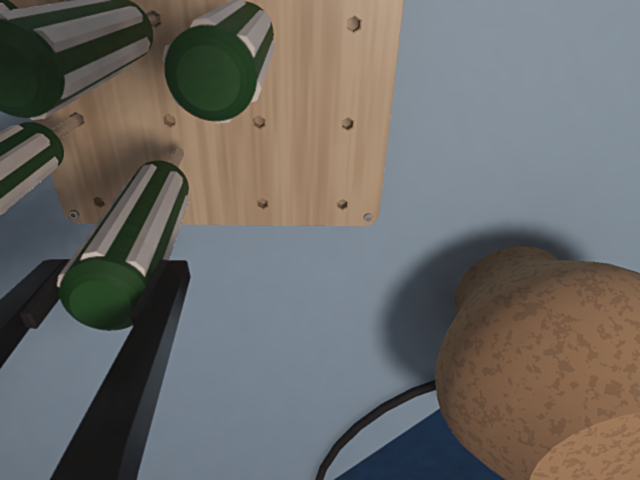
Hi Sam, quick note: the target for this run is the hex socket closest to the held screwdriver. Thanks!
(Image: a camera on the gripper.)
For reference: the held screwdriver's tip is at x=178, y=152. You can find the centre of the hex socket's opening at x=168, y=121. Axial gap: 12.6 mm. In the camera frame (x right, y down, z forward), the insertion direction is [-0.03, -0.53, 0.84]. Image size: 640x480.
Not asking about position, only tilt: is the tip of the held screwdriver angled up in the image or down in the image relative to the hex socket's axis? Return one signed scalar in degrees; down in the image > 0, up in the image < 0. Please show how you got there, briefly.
Tip at x=178, y=152
50 mm back along its center line: x=155, y=197
If it were straight, that would be at x=143, y=206
The difference has a component of 8.4 px up in the image
At about 2.84 px/mm, that's 8.4 / 2.84 = 3.0 mm
Its rear end leans asin(3.0 / 50) = 3° that way, so its tip points down in the image
Answer: 3

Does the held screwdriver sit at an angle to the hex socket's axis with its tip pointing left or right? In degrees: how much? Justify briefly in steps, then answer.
Tip at x=178, y=152
50 mm back along its center line: x=155, y=197
If it were straight, that would be at x=143, y=206
The difference has a component of 13.8 px right
At about 3.11 px/mm, that's 13.8 / 3.11 = 4.4 mm
Its rear end leans asin(4.4 / 50) = 5° that way, so its tip points left
Answer: Left, 5°

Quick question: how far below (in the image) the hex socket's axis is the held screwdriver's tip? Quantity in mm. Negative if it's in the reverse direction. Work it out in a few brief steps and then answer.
Tip at x=178, y=152, hex socket at x=168, y=121
Gap along the axis ≈ 12.6 mm
Pushed straight in, it lands at x=185, y=142
Its miss has a component of 21.4 px down in the image
Scale that way ≈ 2.28 px/mm
Offset = 21.4 / 2.28 = 9.4 mm
Answer: 9.4

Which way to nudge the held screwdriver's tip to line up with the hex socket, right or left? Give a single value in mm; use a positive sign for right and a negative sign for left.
-5.6

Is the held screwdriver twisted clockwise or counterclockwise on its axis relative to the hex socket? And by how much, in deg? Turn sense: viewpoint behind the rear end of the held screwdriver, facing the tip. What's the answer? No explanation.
Counterclockwise, 2°

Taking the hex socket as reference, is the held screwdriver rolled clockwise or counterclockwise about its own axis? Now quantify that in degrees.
Counterclockwise, 2°

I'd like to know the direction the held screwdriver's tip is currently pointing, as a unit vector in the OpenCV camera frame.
[-0.12, -0.48, 0.87]

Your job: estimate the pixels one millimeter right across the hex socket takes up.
2.3

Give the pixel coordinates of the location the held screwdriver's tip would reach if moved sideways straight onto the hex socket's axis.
x=161, y=130
